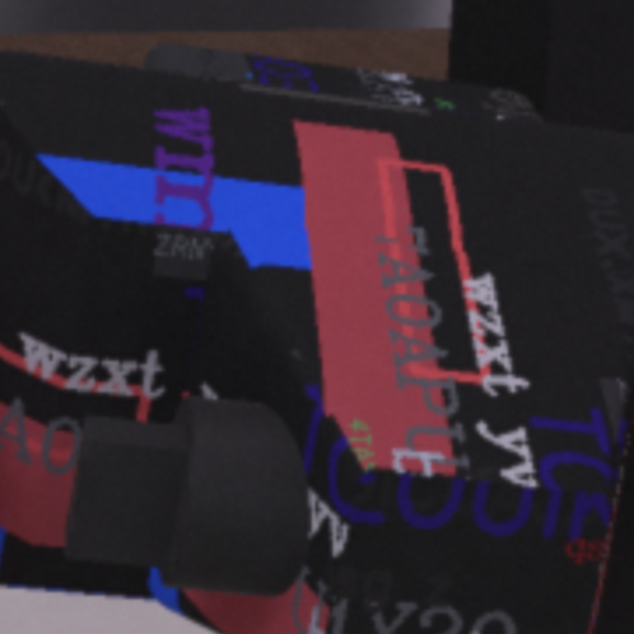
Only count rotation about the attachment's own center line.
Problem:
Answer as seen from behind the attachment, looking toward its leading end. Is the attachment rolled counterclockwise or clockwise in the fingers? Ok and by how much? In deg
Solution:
11° clockwise

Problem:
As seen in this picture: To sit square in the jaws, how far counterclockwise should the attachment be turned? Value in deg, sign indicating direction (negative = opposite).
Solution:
11

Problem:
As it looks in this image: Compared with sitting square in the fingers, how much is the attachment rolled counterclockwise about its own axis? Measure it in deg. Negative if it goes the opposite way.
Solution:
-11

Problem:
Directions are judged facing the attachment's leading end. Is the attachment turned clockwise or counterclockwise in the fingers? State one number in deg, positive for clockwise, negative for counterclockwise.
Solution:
-11
